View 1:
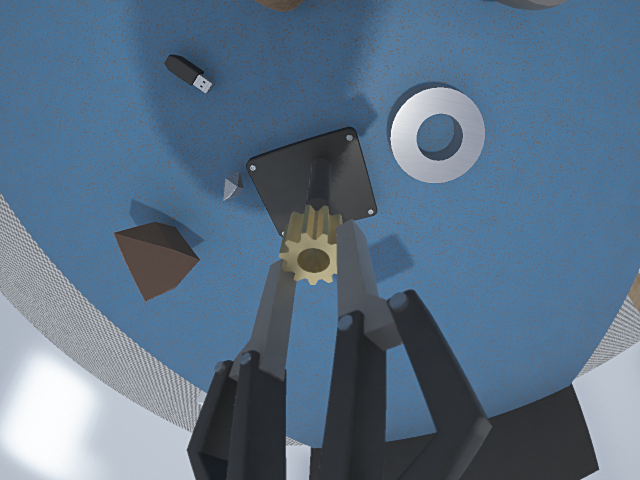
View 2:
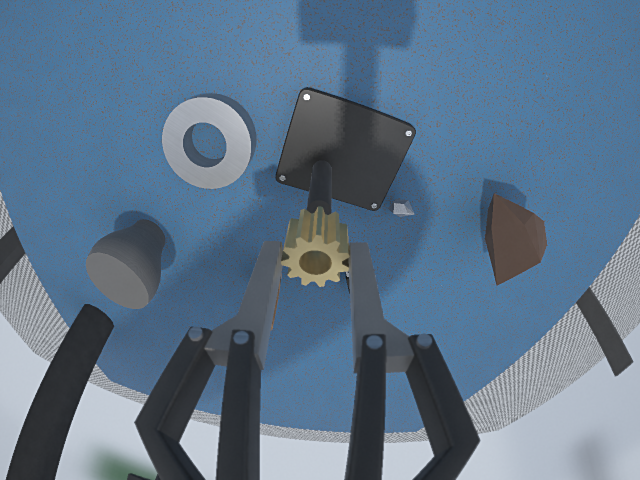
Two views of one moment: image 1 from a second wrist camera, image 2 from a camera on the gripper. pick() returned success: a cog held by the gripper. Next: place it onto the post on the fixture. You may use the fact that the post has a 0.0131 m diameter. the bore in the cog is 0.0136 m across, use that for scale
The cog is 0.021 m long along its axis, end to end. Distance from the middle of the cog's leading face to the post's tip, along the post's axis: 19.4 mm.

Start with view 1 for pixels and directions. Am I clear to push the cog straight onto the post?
Yes. It's lined up and straight, so slide it straight on.
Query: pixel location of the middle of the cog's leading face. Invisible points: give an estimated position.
(315, 230)
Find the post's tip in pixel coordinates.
(317, 208)
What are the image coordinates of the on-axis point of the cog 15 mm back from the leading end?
(314, 251)
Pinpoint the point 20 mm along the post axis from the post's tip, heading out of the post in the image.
(315, 231)
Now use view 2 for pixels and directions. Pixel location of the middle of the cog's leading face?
(317, 232)
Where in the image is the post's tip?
(318, 211)
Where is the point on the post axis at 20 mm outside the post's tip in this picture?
(317, 233)
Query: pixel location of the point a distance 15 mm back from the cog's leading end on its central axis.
(316, 253)
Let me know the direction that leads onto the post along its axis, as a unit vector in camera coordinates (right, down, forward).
[0.03, -0.61, 0.79]
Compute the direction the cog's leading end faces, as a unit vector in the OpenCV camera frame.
[0.04, -0.61, 0.79]
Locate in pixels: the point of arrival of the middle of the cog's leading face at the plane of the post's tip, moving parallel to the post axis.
(319, 210)
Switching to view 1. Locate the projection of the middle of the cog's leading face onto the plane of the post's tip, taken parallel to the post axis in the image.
(317, 208)
